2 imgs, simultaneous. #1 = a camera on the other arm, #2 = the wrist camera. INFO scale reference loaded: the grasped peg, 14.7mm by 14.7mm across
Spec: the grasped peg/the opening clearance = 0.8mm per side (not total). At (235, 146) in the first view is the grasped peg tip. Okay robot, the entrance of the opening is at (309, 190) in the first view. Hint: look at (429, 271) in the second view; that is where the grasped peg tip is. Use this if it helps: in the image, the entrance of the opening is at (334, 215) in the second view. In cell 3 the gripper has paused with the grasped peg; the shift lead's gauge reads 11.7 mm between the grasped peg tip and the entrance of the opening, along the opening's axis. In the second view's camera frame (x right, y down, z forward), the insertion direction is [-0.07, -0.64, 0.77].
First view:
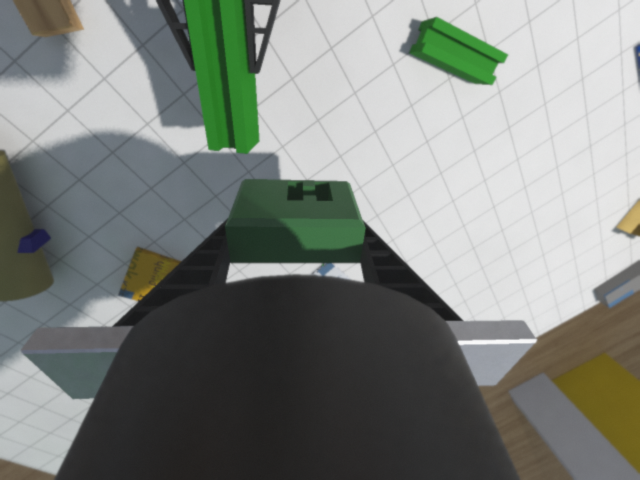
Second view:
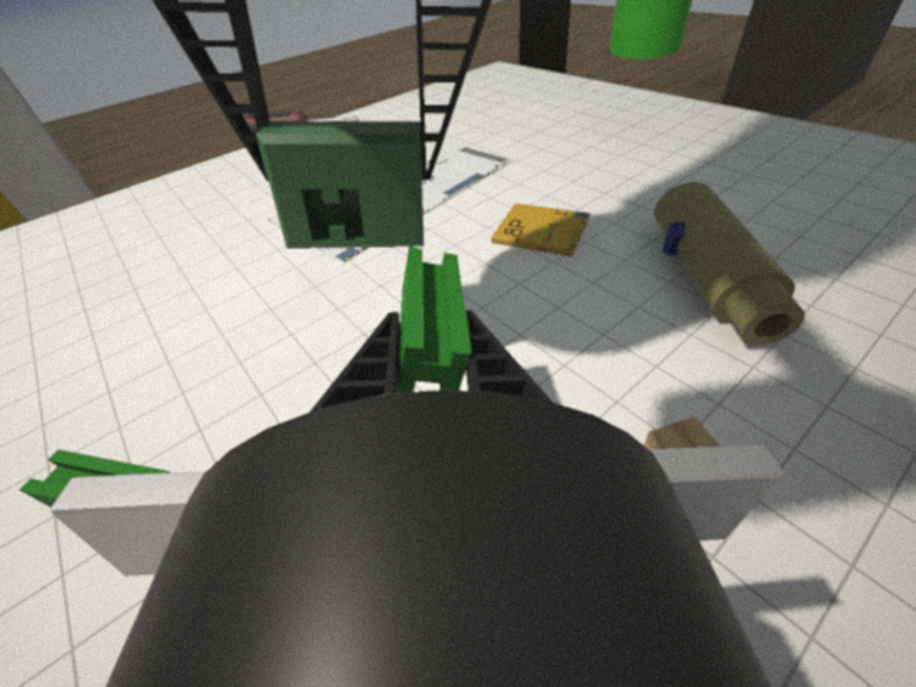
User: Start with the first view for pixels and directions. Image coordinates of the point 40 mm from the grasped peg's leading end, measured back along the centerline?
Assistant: (220, 15)

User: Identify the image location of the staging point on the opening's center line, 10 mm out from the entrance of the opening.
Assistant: (310, 165)

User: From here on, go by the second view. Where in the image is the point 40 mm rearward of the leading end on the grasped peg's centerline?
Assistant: (431, 358)

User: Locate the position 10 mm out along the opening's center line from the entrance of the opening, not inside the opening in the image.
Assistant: (328, 230)

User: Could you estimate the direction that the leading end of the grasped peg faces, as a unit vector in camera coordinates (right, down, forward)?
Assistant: [-0.07, -0.64, 0.77]

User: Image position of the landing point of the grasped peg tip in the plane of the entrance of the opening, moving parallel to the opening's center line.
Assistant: (428, 253)

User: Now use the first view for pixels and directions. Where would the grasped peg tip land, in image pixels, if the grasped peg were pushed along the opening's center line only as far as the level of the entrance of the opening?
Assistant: (238, 175)

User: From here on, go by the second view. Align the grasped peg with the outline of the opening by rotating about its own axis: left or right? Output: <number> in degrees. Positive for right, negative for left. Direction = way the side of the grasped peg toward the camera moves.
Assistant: -11

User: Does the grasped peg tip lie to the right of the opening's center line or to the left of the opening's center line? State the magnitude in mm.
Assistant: right, 30.4 mm

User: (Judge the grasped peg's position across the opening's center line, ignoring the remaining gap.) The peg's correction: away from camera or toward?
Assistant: Toward the camera.

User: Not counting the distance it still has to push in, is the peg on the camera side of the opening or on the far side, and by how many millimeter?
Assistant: On the far side, 6.4 mm.

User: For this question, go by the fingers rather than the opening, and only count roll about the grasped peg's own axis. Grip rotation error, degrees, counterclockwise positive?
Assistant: -11°

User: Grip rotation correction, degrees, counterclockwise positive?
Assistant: +11°

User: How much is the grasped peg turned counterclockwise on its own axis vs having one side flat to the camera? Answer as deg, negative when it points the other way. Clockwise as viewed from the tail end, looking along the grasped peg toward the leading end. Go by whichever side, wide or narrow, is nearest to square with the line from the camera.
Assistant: -11

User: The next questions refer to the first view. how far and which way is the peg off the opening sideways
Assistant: 27.0 mm left

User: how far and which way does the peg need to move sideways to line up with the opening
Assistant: 27.0 mm right
